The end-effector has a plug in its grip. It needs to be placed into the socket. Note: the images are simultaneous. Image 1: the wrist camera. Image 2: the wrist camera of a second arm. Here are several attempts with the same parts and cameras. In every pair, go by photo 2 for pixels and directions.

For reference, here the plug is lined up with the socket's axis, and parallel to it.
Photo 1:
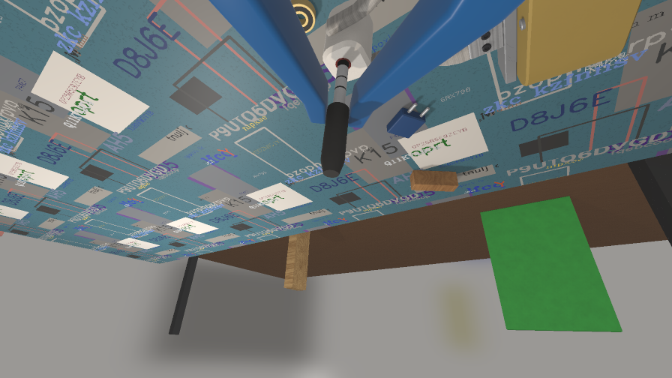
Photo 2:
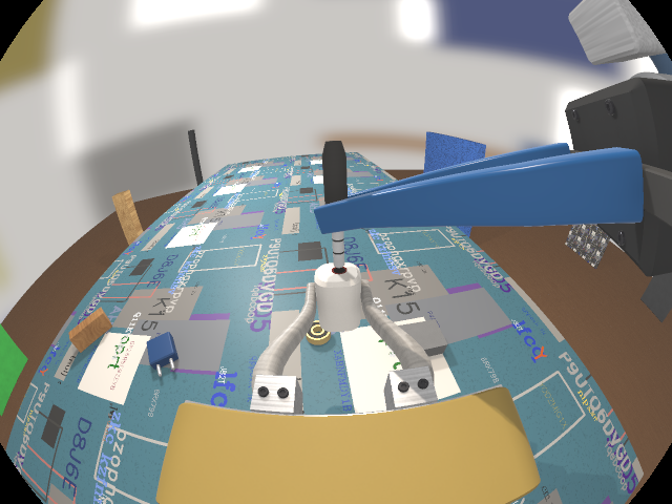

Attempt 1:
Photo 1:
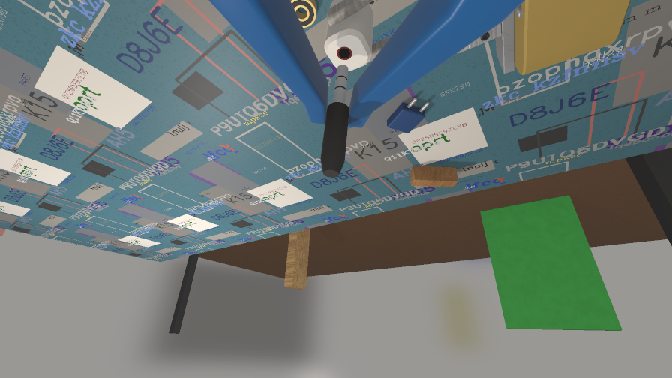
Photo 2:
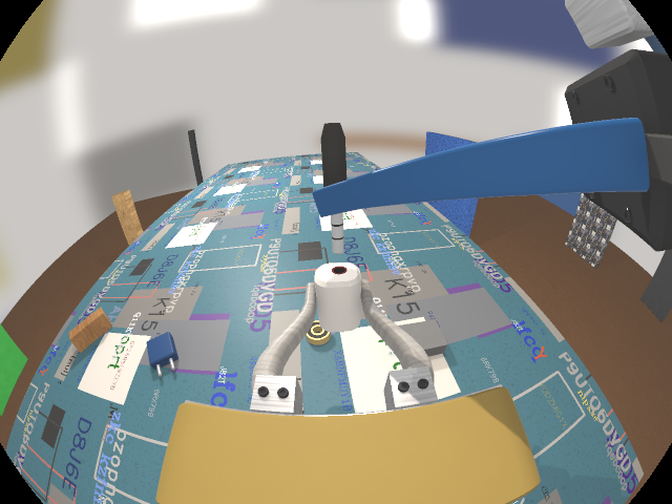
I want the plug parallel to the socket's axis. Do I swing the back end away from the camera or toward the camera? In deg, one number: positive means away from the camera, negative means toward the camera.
0

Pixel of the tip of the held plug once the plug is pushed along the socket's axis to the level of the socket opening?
(339, 270)

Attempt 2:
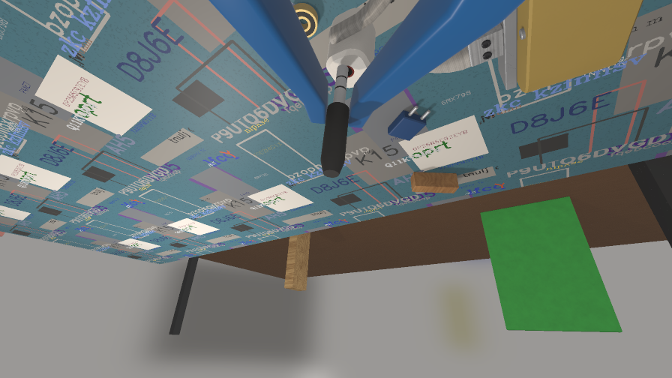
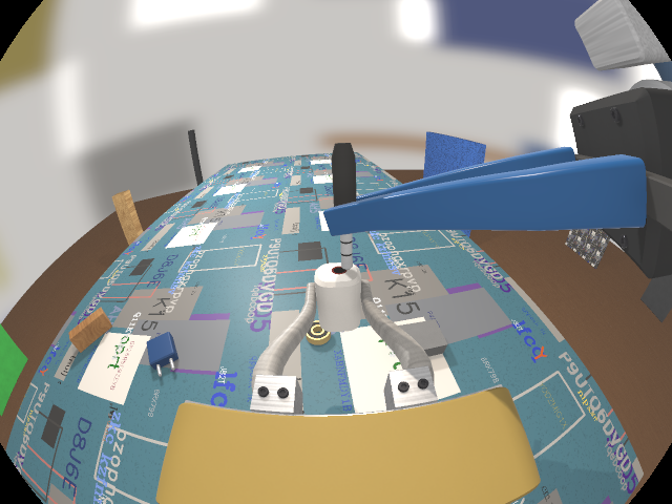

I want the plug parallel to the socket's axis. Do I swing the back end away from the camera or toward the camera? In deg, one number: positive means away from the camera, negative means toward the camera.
0

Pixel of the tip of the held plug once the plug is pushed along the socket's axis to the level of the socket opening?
(347, 269)

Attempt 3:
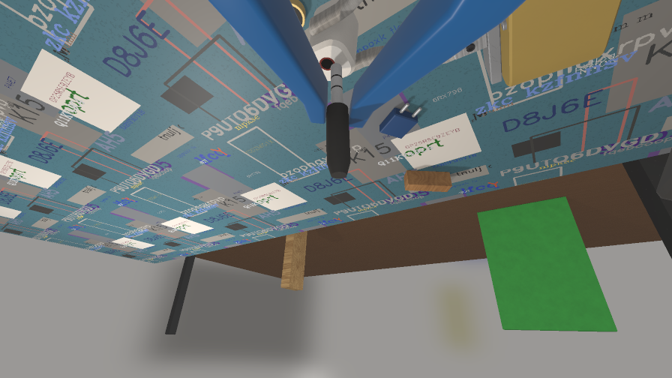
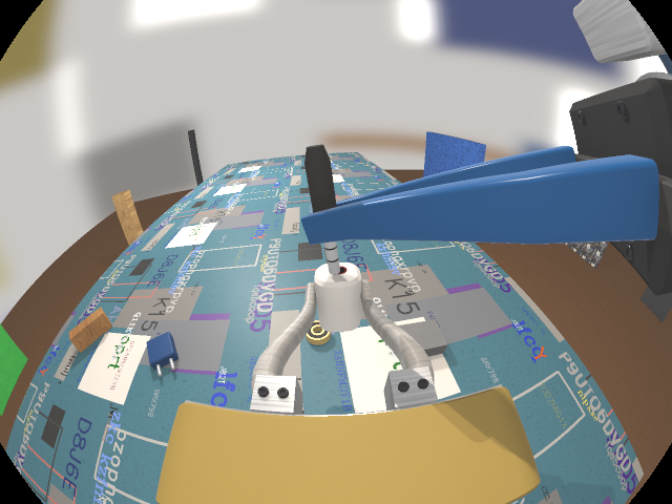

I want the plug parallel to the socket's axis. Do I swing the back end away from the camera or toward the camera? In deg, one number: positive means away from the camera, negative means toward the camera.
+5

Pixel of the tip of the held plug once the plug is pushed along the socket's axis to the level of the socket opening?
(335, 274)
